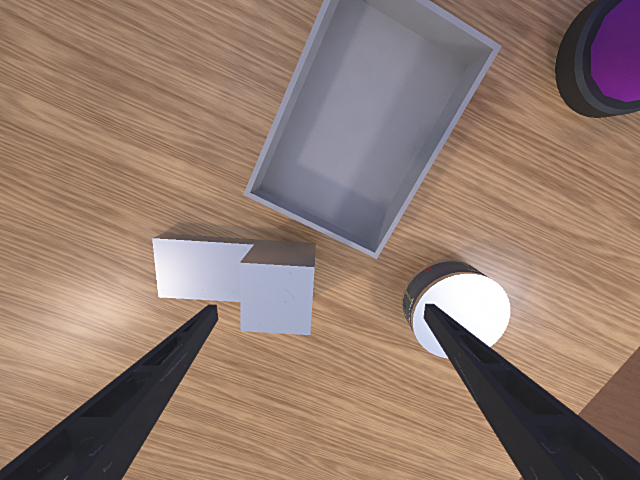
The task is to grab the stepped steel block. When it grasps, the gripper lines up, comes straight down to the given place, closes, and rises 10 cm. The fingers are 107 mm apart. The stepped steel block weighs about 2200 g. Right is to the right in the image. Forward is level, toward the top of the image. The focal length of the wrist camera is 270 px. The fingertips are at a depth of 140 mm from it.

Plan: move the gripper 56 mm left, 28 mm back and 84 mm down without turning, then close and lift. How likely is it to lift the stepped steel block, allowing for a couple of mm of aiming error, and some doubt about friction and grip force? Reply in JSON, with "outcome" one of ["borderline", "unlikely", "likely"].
{"outcome": "borderline"}
